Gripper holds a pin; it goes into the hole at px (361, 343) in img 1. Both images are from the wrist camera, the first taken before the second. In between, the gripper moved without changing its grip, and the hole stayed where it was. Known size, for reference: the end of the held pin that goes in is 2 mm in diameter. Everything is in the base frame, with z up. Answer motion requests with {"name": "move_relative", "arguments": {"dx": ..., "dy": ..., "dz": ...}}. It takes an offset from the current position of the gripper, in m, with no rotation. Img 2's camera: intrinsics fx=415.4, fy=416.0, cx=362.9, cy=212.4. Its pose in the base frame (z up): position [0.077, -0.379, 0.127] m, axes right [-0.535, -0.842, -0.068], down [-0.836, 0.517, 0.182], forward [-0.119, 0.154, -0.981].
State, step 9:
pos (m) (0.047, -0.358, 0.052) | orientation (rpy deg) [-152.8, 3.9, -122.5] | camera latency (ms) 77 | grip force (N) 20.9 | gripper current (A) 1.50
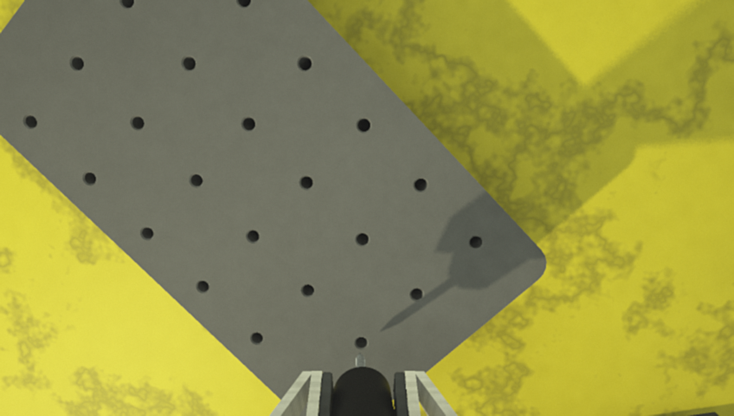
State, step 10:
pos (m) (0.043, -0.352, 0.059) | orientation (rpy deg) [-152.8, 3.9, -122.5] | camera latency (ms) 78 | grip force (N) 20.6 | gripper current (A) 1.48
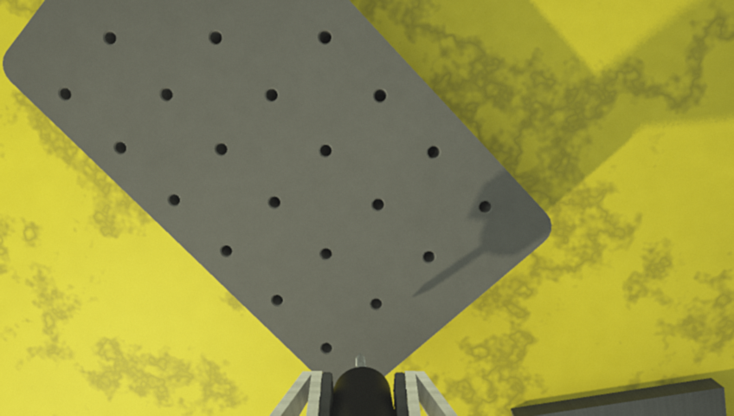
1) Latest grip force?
20.6 N
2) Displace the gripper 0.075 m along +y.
{"name": "move_relative", "arguments": {"dx": 0.000, "dy": 0.075, "dz": 0.000}}
